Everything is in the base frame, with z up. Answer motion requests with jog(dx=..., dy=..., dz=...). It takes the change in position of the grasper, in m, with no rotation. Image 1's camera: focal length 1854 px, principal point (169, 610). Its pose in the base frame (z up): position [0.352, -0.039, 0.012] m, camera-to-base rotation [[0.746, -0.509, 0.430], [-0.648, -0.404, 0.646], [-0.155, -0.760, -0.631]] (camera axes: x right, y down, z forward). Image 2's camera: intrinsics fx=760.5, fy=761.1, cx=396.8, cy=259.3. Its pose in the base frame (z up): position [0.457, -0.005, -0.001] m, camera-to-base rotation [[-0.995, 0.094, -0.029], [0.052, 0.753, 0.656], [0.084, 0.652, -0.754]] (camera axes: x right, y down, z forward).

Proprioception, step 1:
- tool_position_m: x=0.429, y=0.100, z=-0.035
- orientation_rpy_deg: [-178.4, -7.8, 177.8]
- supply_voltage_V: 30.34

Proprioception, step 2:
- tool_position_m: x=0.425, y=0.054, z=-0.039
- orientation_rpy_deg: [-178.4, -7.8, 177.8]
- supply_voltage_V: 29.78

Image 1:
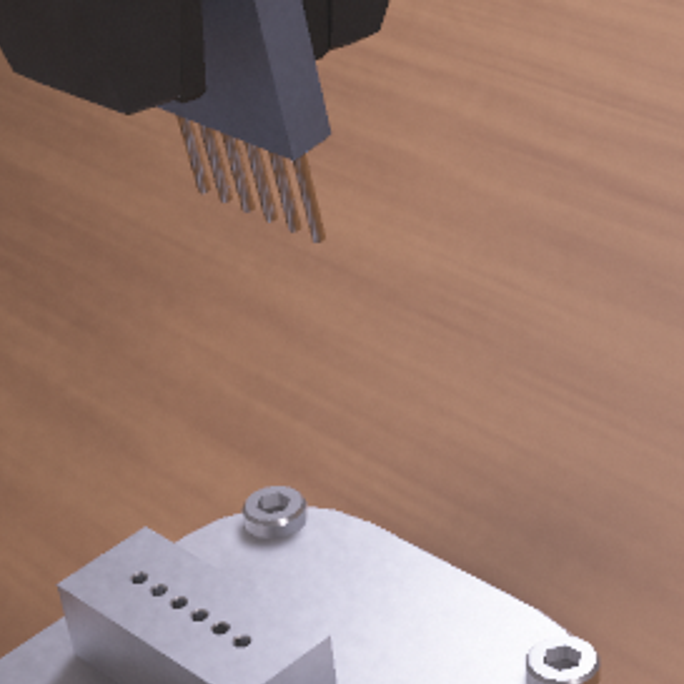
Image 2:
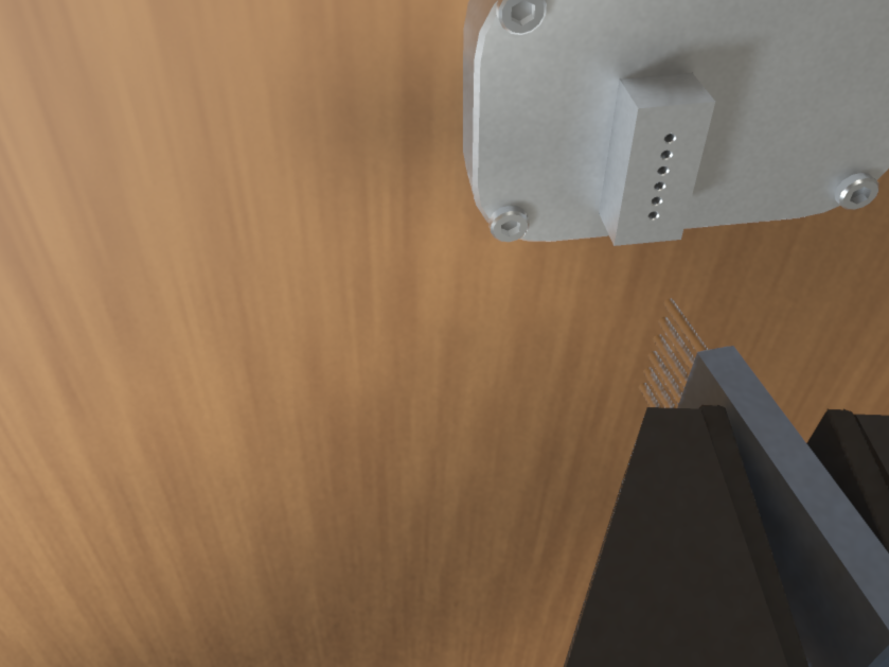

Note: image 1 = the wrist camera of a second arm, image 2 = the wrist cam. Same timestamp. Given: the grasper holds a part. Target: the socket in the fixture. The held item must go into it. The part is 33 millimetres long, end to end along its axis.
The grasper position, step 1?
x=0.429, y=0.100, z=-0.035

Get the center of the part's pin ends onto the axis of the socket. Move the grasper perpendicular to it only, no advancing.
jog(dx=-0.012, dy=0.002, dz=0.000)

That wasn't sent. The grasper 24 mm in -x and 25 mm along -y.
jog(dx=-0.024, dy=-0.025, dz=0.000)
